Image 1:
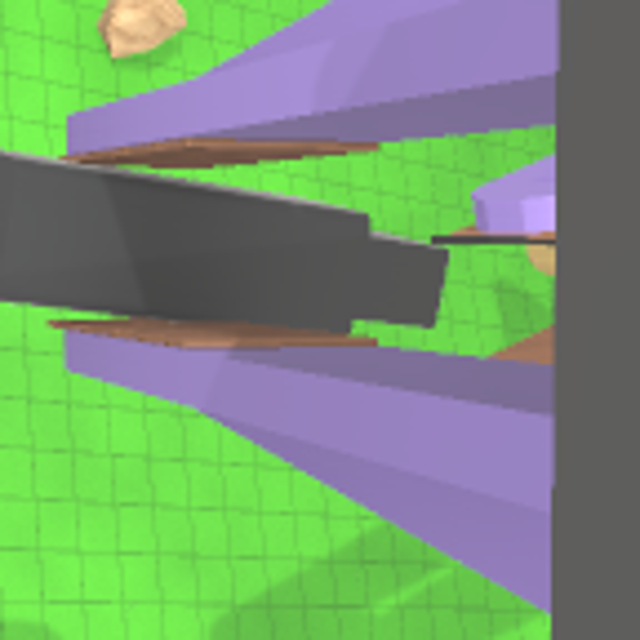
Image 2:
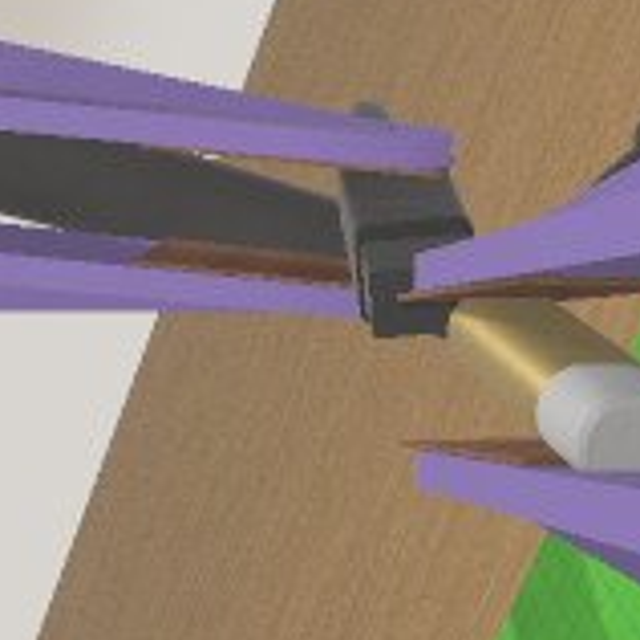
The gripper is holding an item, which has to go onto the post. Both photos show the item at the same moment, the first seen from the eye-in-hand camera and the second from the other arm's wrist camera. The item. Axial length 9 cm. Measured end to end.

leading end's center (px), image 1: [404, 278]
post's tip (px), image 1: [452, 240]
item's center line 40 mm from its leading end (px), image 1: [66, 232]
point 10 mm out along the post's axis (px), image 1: [388, 240]
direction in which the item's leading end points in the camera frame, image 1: [0.85, 0.10, 0.51]
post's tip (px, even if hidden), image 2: [448, 283]
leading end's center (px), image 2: [426, 301]
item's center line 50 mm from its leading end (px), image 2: [388, 181]
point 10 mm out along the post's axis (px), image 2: [423, 263]
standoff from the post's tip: 7.6 mm
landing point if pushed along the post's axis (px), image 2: [444, 318]
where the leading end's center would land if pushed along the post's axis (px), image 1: [452, 278]
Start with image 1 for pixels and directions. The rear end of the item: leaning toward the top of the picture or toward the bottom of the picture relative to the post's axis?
up
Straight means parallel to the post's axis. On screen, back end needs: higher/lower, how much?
Lower, 6°
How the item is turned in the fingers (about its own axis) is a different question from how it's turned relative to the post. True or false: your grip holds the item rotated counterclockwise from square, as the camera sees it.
False
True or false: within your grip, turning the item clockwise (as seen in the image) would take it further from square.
True
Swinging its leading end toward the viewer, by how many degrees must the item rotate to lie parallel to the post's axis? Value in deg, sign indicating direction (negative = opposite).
-9
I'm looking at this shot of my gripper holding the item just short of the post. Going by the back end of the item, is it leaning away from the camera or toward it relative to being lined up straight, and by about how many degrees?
Away from the camera, 9°
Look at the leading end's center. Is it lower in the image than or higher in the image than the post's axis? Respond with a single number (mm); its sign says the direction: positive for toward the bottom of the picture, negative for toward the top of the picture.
3.9
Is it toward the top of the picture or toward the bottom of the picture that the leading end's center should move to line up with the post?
up
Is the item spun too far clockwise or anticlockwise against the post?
clockwise
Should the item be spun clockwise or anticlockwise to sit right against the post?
anticlockwise
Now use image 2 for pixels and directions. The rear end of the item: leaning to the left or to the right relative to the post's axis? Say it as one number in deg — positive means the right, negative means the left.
10
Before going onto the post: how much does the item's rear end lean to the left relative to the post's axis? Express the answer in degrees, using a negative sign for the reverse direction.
-10
